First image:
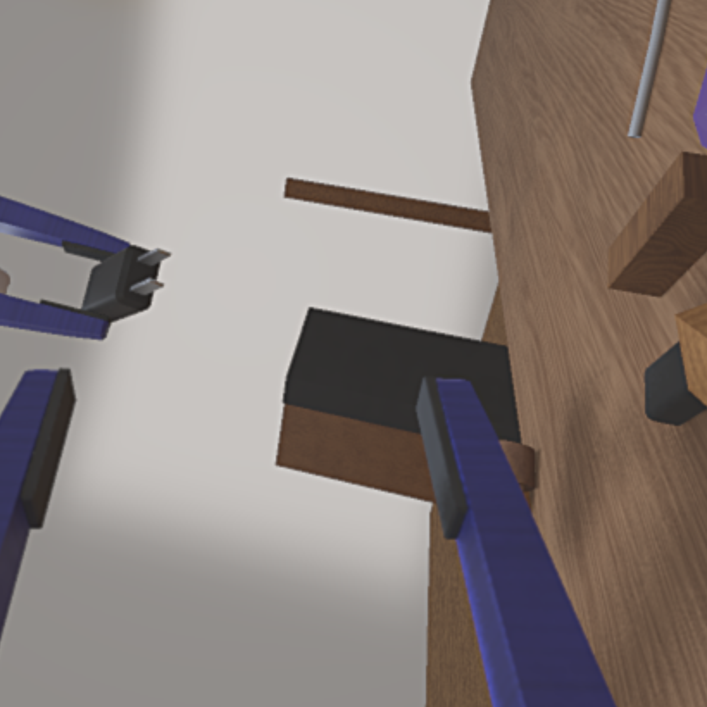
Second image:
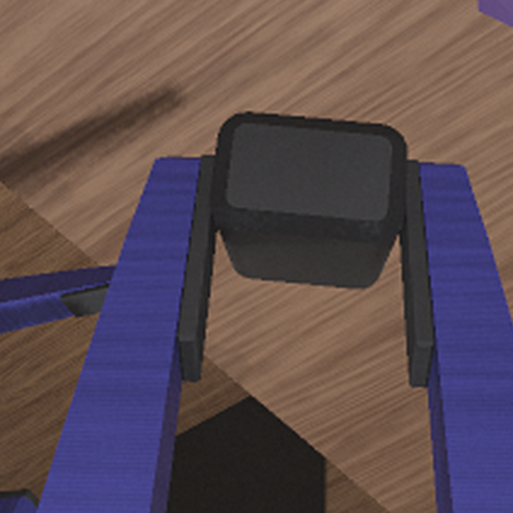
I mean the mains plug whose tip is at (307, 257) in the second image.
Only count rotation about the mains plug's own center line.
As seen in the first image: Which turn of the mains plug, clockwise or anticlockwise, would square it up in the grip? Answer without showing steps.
Clockwise
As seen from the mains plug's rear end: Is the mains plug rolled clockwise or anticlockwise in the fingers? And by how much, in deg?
Clockwise, 4 deg
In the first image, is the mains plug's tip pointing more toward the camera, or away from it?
Toward
